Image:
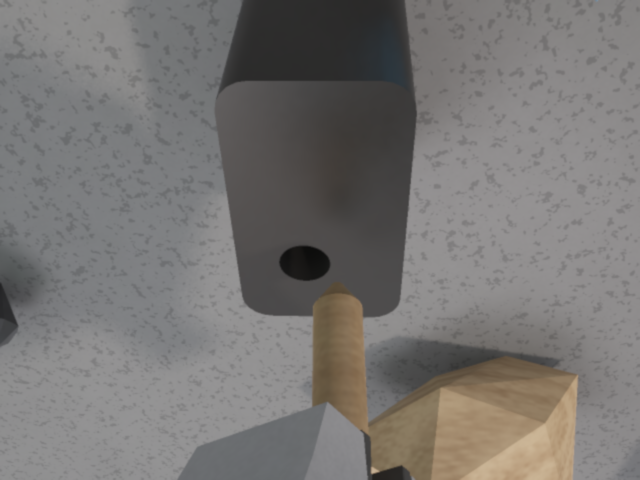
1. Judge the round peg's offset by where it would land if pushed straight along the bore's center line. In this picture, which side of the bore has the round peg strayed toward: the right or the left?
It has strayed toward the right.
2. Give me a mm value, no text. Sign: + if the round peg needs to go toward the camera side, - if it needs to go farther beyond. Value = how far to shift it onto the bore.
-3.0
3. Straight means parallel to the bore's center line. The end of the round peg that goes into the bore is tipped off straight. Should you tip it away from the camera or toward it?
away
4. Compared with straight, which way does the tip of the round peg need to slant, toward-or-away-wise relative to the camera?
Away from the camera
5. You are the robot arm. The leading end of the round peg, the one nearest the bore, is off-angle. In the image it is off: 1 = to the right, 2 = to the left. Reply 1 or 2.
2
